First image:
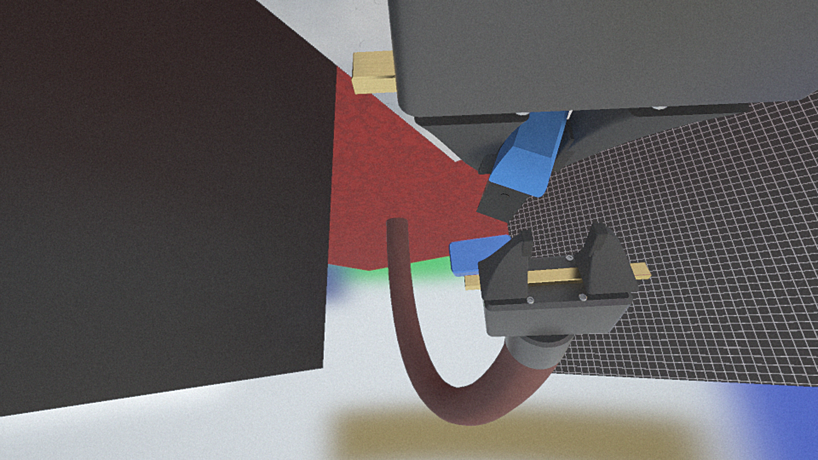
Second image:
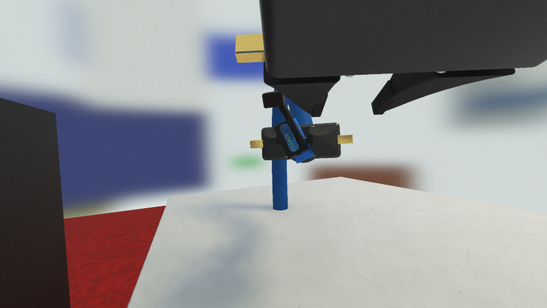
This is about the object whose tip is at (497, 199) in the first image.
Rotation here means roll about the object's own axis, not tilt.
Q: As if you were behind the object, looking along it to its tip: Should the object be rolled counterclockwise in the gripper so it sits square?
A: yes

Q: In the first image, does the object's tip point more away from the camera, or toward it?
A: away

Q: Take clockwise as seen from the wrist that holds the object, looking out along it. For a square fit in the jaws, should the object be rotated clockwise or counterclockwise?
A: counterclockwise

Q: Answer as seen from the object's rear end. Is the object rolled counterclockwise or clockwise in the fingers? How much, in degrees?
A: clockwise, 24 degrees

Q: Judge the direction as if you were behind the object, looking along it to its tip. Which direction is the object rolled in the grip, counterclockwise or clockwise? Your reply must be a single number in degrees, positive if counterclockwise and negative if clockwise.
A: -24
